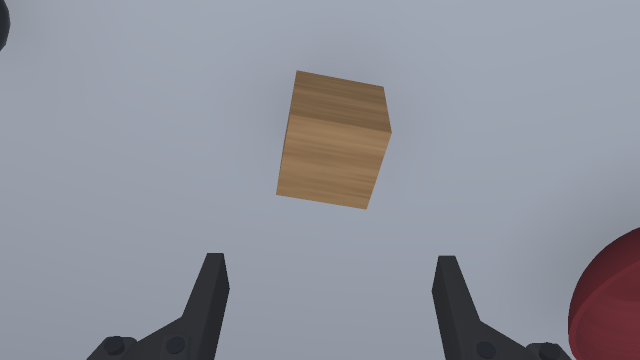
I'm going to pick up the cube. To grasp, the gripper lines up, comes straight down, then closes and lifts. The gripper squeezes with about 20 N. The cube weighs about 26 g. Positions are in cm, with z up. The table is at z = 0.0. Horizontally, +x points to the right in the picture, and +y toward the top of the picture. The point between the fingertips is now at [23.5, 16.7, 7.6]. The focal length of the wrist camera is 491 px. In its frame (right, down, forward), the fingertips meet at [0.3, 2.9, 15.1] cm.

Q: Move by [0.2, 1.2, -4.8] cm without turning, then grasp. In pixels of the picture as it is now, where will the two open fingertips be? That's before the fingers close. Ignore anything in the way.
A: [249, 153] and [422, 154]

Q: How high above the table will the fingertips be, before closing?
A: 2.9 cm

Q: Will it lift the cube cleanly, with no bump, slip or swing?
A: Yes.

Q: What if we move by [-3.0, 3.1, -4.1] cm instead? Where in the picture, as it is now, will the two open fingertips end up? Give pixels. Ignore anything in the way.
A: [148, 117] and [337, 118]

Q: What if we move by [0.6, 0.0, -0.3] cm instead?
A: [246, 265] and [451, 267]

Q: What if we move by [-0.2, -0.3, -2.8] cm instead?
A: [236, 218] and [415, 220]

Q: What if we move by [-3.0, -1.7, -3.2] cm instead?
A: [168, 238] and [335, 240]
